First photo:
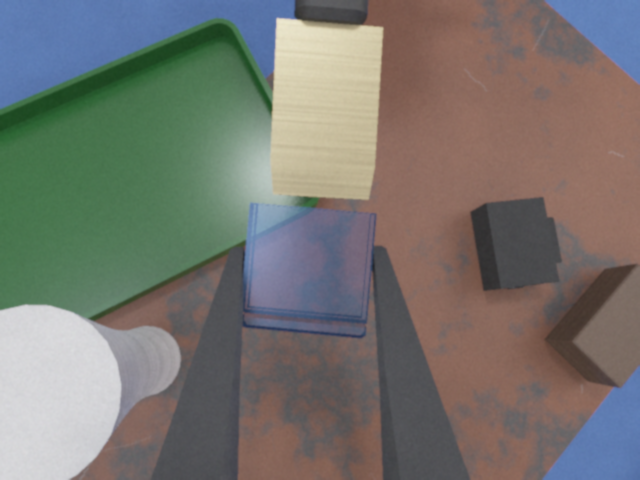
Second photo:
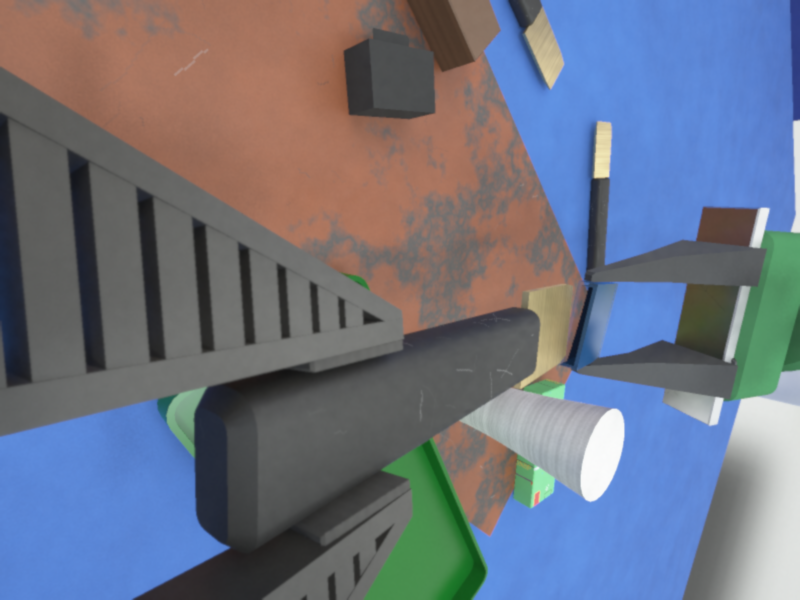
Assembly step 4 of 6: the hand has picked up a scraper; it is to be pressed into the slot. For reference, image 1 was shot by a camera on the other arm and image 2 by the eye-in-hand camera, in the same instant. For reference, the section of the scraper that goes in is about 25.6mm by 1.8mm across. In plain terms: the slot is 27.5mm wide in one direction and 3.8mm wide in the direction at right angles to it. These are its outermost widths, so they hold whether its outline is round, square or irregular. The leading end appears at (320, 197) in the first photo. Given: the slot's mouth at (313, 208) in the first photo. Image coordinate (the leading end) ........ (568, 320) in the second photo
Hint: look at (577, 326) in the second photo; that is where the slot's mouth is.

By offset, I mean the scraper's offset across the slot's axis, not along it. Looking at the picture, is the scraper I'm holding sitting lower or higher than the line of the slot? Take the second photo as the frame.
higher
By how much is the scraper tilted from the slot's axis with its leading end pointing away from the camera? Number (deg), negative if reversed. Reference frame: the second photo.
1
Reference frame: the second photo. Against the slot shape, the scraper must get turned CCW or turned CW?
CW
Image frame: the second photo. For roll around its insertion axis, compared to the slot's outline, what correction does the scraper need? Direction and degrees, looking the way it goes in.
Clockwise 6°
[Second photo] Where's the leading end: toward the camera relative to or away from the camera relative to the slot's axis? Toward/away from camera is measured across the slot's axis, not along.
Away
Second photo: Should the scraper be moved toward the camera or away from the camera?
toward the camera
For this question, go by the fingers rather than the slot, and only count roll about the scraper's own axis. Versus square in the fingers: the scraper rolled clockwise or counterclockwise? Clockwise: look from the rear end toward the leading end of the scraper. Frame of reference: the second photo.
Clockwise
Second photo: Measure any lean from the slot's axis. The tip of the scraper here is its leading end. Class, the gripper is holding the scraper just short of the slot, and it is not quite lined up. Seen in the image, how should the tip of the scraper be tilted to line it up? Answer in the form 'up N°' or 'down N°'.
down 3°
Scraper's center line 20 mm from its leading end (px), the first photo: (325, 115)
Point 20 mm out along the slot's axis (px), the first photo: (320, 125)
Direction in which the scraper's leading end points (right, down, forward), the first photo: [-0.05, 1.00, 0.05]
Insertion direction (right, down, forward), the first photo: [-0.09, 1.00, 0.01]
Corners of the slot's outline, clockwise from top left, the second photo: (581, 285), (593, 287), (573, 366), (562, 362)
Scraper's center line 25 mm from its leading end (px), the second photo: (543, 331)
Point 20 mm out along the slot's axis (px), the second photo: (557, 332)
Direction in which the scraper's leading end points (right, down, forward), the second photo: [0.60, -0.09, 0.80]
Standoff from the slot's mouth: 3.2 mm
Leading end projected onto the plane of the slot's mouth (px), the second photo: (570, 319)
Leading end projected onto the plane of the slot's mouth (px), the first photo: (319, 209)
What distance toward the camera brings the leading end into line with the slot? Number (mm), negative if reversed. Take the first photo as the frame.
2.5
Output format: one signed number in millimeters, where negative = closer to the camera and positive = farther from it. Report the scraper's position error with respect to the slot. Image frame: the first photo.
2.5
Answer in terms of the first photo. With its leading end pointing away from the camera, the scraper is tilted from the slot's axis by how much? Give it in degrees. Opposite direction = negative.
2
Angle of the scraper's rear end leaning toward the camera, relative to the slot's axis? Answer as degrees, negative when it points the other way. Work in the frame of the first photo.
2
